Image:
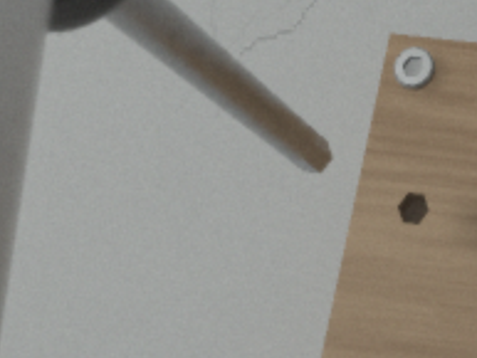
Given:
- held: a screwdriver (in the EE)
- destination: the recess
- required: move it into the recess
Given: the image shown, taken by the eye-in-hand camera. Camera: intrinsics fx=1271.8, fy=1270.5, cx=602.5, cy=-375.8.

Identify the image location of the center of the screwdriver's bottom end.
[316, 157]
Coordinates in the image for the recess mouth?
[413, 208]
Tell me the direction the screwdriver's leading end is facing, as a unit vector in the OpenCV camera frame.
[0.06, 0.55, 0.83]
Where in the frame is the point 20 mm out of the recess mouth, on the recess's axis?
[390, 181]
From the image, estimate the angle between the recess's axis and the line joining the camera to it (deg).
14
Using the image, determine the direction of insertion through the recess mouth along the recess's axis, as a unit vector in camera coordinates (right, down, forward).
[0.04, 0.57, 0.82]
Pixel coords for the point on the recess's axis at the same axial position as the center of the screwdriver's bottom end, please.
[375, 165]
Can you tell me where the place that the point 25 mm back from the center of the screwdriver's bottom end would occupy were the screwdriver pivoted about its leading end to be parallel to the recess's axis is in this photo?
[269, 110]
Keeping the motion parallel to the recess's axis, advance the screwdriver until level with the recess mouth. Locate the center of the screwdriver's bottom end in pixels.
[361, 200]
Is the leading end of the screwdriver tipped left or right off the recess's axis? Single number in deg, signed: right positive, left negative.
+1
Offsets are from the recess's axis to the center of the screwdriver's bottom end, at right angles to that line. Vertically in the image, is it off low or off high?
High
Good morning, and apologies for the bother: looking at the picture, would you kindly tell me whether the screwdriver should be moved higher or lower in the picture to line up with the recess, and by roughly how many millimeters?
Lower, by 1.2 mm
